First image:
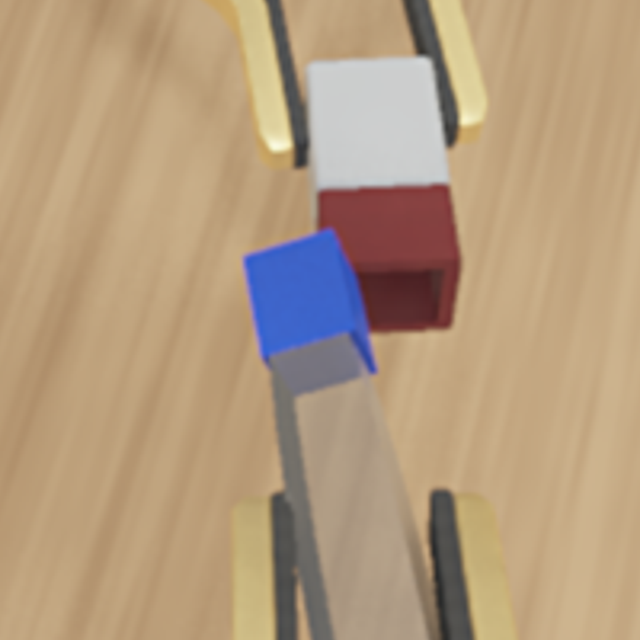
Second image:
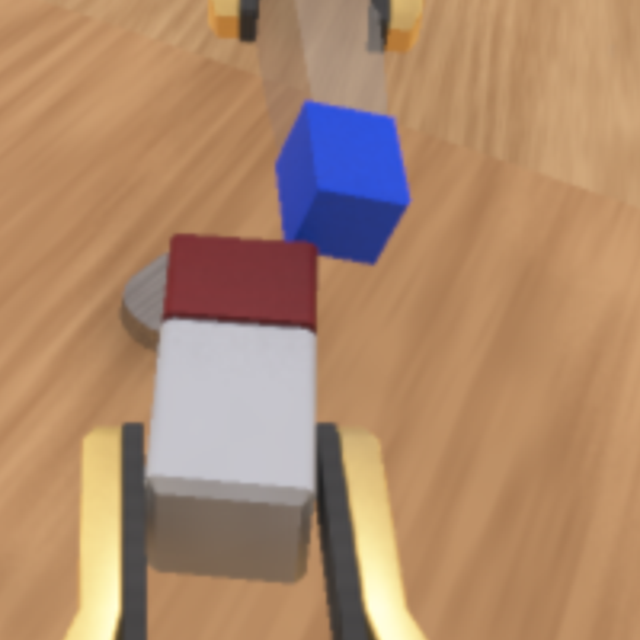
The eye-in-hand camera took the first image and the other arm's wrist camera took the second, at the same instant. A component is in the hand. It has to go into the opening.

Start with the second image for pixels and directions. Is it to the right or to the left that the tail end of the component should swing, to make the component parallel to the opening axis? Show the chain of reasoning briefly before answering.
Tip at [347, 228]
20 mm back along its center line: [323, 76]
If it were straight, that would be at [346, 76]
The difference has a component of 23.1 px to the left
At about 10.04 px/mm, that's 23.1 / 10.04 = 2.3 mm
Its tail end leans asin(2.3 / 20) = 7° that way, so its tip points to the right
=> right
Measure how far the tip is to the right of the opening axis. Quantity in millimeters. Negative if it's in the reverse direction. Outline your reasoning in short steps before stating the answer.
Tip at [347, 228], opening at [241, 285]
Gap along the axis ≈ 0.8 mm
Pushed straight in, it lands at [347, 234]
Its miss has a component of 104.4 px to the right
Scale that way ≈ 10.9 px/mm
Offset = 104.4 / 10.9 = 9.6 mm
=> 9.6
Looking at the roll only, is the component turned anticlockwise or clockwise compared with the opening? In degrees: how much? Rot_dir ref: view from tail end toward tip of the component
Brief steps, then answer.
Across its tip, its midline runs from [303, 220] to [391, 236]
Matched to the opening, that would run from [300, 229] to [394, 227]
So it's rolled about 16° anticlockwise
=> 16° anticlockwise
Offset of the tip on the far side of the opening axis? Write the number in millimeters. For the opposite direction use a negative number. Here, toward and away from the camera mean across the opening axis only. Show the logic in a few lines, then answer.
The second image: tip at [347, 228], opening at [241, 285]
The first image: tip at [298, 264], opening at [390, 298]
Let g be the gap along the axis, d the offset away from the second image's camera, and s the offset to the right in the second image
s ≈ 9.6 mm
In the second image it looks 5.8 mm out along the axis: 0.77 g - 0.63 d + 0.02 s = 5.8
In the first image it looks -4.1 mm out along the axis: 0.86 g + 0.51 d - 0.08 s = -4.1
Solving: g = 0.8 mm, d = -7.9 mm
=> -7.9
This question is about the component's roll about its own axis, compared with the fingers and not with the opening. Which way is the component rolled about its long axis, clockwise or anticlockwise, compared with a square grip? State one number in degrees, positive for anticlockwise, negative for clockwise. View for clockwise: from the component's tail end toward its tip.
16
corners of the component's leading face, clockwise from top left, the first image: [244, 255], [330, 228], [351, 272], [268, 297]
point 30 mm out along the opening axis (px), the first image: [425, 595]
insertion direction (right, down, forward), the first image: [-0.05, -0.74, 0.67]
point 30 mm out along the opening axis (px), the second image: [254, 67]
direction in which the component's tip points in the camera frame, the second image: [0.01, 0.62, -0.78]
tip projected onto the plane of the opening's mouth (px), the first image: [298, 257]
